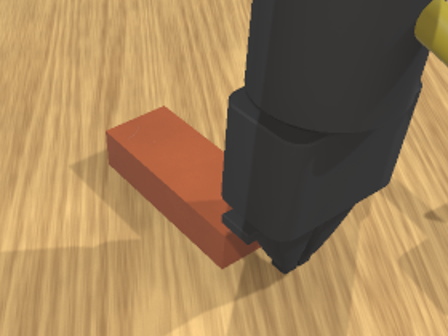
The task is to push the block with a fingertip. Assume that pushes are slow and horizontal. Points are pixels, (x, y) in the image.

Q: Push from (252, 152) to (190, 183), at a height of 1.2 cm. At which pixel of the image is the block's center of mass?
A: (190, 181)

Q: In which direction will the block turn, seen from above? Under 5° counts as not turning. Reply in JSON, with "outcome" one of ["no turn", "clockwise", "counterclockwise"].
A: {"outcome": "no turn"}
